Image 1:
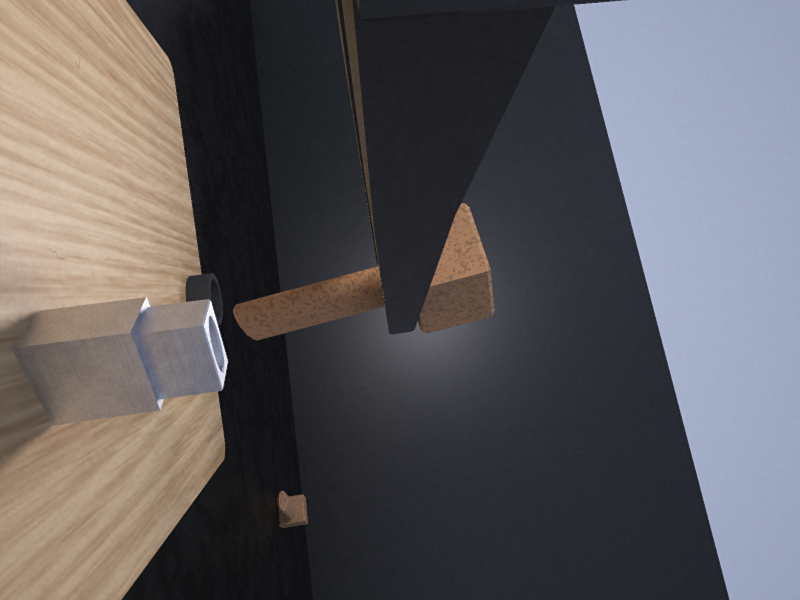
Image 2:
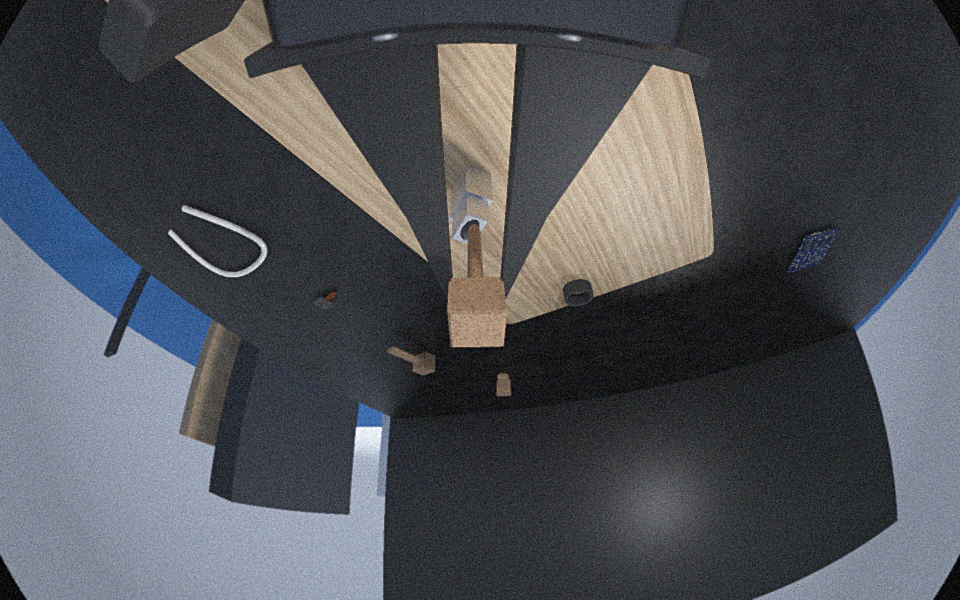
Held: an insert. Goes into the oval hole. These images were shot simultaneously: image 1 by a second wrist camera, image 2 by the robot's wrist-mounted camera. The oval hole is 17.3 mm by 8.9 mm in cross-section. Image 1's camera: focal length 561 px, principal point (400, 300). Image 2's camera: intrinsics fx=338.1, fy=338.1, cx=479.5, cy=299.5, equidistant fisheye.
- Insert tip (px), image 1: (244, 323)
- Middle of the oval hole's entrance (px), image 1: (216, 344)
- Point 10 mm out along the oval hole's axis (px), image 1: (253, 339)
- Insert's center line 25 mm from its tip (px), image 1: (332, 300)
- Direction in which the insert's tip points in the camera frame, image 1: [-0.96, 0.26, 0.06]
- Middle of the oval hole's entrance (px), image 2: (469, 230)
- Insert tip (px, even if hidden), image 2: (474, 235)
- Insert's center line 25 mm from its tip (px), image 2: (475, 264)
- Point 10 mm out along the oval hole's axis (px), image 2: (469, 243)
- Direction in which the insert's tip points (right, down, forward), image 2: [-0.03, -0.71, 0.70]
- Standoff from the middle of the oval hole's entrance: 8.5 mm
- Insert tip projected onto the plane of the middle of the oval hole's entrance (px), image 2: (474, 224)
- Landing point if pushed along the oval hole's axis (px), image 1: (212, 327)
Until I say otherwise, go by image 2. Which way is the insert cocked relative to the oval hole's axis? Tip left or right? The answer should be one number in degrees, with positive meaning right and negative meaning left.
-1
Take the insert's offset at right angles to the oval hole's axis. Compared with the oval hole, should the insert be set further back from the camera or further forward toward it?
Further back
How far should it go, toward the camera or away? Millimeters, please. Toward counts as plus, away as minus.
-4.6 mm
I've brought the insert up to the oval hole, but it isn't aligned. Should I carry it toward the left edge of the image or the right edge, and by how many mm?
The left edge, 2.6 mm
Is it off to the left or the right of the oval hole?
right
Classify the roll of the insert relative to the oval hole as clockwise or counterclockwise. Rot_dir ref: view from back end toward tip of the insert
Counterclockwise
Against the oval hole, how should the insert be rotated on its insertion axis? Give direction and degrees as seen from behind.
Clockwise 25°
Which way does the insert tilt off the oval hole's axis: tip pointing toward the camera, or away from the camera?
Away
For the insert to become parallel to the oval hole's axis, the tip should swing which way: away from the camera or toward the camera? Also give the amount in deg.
11 degrees toward
